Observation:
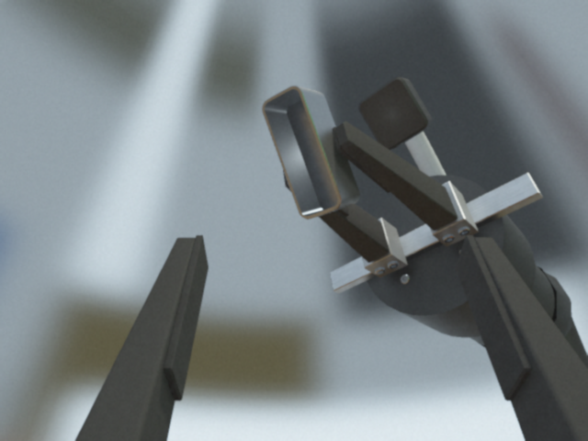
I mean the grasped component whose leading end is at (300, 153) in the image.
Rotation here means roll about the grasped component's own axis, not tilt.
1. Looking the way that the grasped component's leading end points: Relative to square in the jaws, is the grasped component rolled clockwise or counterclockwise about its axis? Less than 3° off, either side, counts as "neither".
counterclockwise

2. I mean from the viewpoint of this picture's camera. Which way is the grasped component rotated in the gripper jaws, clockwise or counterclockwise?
clockwise

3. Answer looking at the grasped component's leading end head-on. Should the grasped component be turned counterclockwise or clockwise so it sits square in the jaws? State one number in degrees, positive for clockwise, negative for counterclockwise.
-9
